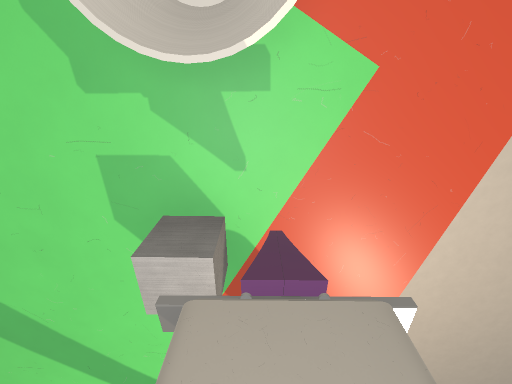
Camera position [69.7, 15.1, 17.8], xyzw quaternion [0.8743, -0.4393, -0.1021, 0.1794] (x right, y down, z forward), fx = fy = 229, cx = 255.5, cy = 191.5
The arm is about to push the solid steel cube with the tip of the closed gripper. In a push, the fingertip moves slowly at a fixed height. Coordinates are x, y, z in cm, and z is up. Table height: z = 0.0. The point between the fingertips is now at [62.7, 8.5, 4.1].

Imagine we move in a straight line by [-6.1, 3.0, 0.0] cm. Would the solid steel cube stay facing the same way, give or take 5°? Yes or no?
Yes

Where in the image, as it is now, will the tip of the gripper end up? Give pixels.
[196, 269]

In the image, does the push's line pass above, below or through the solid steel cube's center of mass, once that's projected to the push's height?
Through it

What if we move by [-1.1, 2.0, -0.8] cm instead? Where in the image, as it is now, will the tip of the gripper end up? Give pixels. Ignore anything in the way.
[245, 226]

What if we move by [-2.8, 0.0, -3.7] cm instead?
[254, 233]

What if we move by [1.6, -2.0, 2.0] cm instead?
[318, 254]
